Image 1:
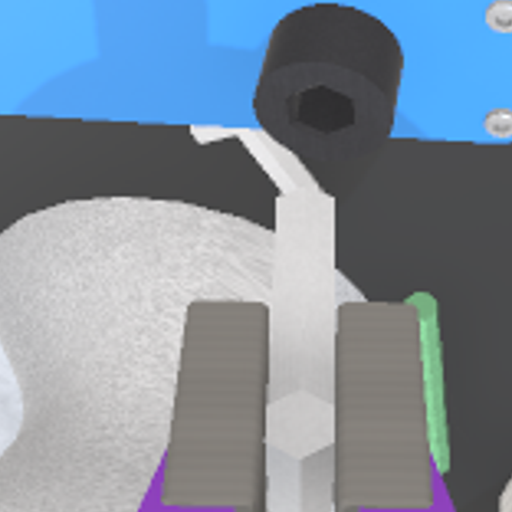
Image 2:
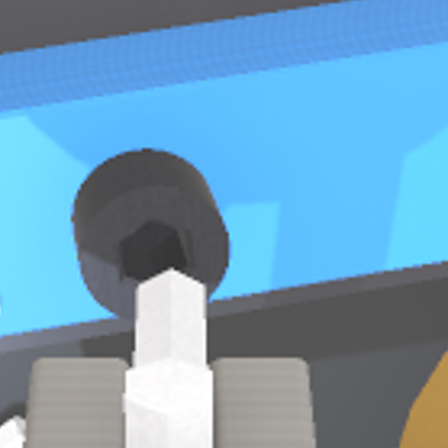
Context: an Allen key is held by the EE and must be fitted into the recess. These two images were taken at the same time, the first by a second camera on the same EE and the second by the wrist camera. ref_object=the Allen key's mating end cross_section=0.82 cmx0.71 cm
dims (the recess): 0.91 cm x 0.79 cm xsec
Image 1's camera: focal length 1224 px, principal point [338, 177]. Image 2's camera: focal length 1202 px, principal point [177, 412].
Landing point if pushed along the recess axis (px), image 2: [153, 242]
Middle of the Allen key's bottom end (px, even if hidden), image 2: [171, 299]
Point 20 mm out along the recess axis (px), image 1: [295, 235]
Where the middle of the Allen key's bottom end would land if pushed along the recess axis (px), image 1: [324, 124]
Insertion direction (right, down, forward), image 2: [-0.15, -0.57, 0.81]
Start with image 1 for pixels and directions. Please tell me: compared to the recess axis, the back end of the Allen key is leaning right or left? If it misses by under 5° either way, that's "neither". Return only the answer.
Right
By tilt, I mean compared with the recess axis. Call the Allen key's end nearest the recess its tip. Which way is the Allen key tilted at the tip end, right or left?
Left
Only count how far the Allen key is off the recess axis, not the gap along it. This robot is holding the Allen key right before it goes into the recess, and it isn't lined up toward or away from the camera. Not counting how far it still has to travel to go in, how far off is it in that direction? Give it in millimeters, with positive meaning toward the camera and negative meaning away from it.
-2 mm
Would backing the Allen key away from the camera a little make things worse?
Yes
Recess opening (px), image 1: [322, 113]
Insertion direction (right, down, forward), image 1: [0.15, -0.75, 0.64]
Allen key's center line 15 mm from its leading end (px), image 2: [170, 377]
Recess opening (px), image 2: [155, 256]
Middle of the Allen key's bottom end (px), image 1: [306, 205]
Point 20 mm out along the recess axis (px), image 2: [181, 345]
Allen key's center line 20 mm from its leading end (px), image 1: [302, 342]
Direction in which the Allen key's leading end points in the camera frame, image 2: [0.00, -0.59, 0.81]
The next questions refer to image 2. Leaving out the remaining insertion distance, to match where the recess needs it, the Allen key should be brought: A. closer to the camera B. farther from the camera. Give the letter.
B
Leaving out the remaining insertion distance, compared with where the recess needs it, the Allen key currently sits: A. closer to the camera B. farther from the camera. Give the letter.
A
